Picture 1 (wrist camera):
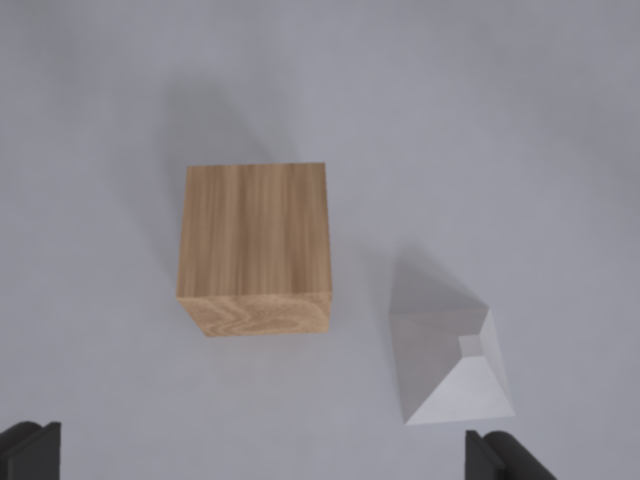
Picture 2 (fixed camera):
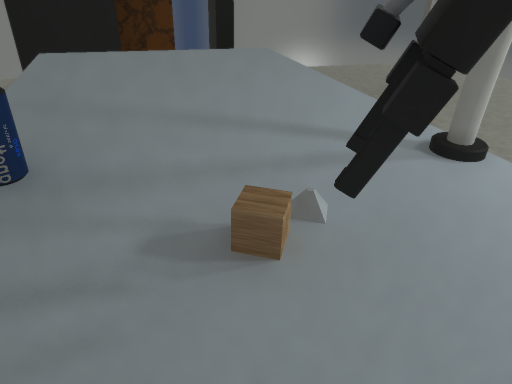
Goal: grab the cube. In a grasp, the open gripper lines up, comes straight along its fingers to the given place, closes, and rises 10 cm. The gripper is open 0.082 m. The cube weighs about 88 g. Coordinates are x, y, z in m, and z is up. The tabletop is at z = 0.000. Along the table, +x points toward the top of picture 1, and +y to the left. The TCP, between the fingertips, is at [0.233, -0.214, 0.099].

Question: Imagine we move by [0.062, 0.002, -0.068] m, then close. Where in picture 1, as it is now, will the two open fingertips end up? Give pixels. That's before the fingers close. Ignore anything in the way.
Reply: [174, 294] and [387, 299]

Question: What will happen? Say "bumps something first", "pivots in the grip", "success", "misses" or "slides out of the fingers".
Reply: success
